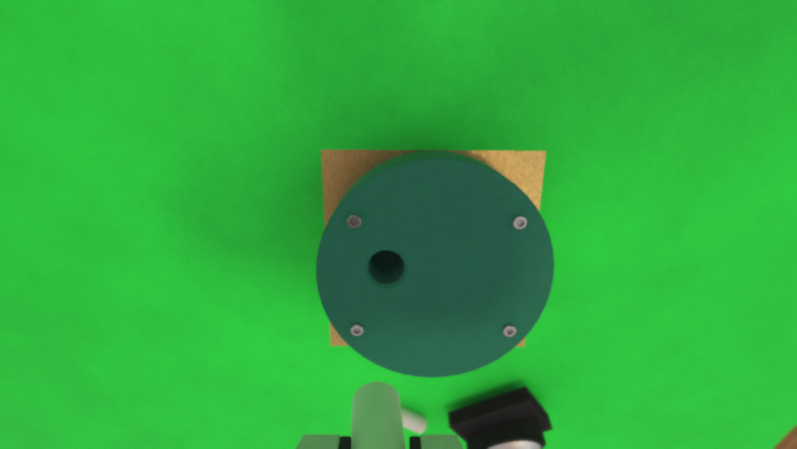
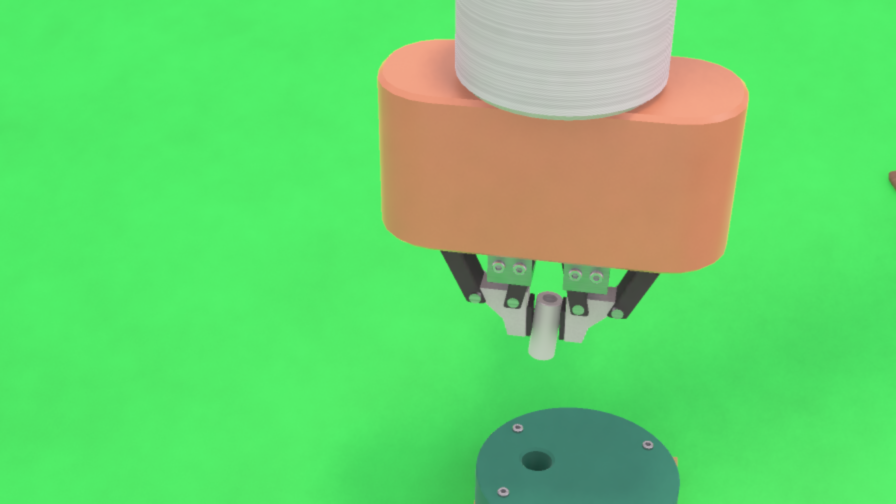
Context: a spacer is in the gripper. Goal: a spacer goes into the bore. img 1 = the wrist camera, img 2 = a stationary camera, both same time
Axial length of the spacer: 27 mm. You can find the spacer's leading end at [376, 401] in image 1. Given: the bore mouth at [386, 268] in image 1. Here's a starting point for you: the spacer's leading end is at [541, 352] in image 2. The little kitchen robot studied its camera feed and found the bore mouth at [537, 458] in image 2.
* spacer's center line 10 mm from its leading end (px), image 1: [377, 437]
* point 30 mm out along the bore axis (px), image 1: [382, 308]
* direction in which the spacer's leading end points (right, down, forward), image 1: [-0.08, -0.29, 0.95]
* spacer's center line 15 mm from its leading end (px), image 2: [546, 322]
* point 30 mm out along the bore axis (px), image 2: [540, 404]
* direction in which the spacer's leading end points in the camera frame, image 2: [-0.09, 0.84, 0.53]
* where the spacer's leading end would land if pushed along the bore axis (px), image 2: [534, 467]
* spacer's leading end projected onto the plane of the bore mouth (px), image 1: [385, 283]

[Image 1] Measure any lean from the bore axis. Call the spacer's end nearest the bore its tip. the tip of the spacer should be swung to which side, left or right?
right

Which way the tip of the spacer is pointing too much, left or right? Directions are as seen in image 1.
It points too much to the left.

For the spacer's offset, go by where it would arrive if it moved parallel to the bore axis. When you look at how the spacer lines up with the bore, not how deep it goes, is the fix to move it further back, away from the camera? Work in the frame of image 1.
No
